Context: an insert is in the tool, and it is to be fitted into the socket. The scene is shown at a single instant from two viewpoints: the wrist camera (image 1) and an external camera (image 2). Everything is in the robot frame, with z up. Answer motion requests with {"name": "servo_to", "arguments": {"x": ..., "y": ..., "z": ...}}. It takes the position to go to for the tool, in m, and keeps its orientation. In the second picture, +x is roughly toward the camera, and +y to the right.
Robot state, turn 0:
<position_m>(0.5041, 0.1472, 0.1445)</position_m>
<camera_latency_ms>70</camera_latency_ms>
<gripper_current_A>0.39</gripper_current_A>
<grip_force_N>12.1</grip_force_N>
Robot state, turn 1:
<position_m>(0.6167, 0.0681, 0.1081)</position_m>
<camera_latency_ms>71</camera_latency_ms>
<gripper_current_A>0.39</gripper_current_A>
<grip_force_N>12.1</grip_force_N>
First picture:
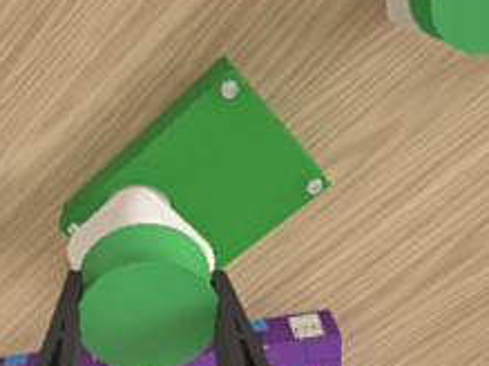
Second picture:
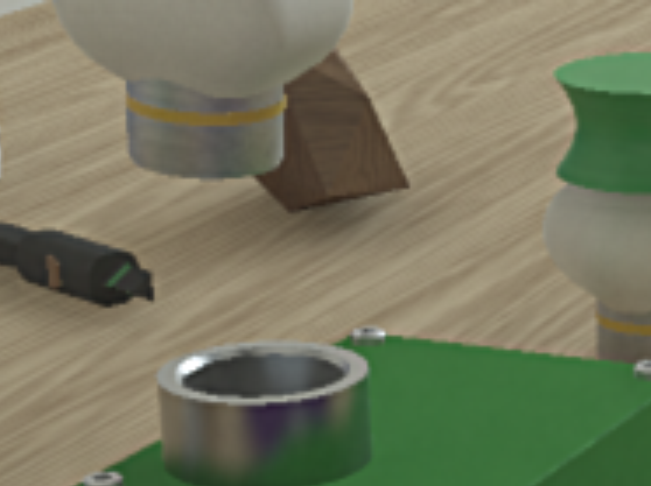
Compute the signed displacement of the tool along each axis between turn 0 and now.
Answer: (0.1126, -0.0791, -0.0364)
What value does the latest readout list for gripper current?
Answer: 0.39 A
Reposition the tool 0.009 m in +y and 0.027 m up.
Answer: {"name": "servo_to", "arguments": {"x": 0.6167, "y": 0.0771, "z": 0.1351}}
